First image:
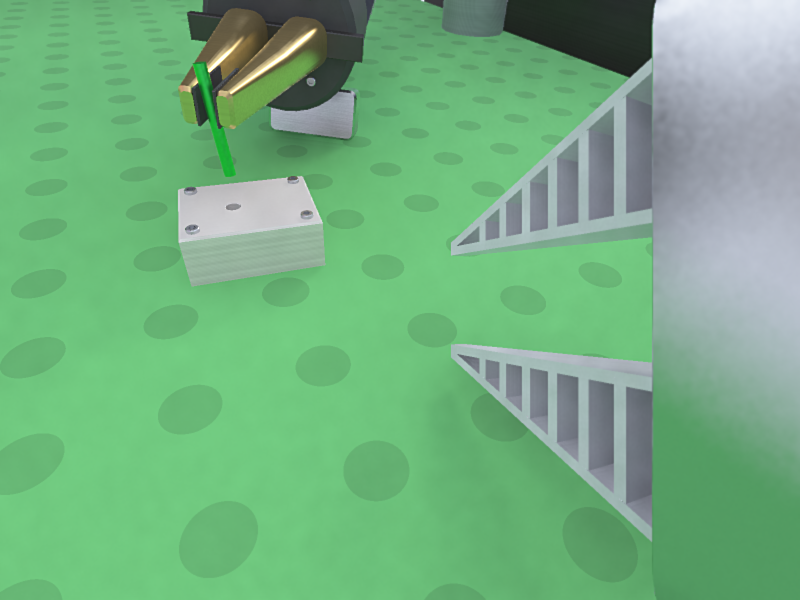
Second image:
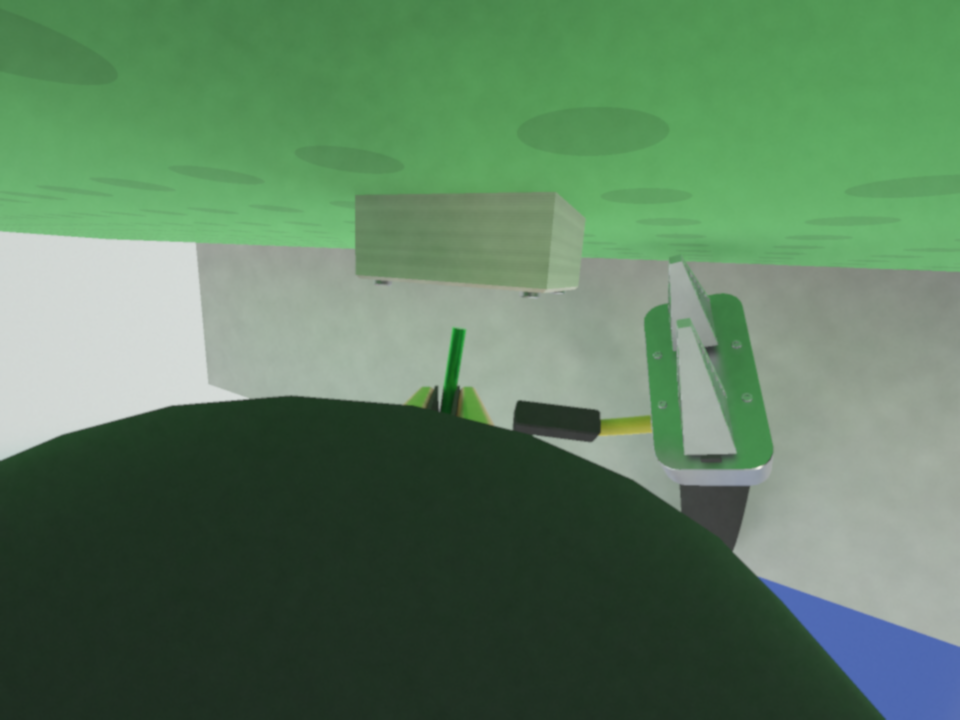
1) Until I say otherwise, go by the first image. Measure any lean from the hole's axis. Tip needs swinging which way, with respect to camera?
Away from the camera.
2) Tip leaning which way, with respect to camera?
Toward the camera.
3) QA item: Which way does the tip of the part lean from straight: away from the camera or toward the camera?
The tip leans 5° toward the camera.
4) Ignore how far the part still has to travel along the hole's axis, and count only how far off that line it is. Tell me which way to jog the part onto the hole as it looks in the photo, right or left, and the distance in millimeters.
Left, 1 millimeter
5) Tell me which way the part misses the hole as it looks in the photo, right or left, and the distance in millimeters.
Right, 1 millimeter
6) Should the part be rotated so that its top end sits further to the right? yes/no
yes
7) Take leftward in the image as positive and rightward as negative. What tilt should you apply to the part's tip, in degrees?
4°
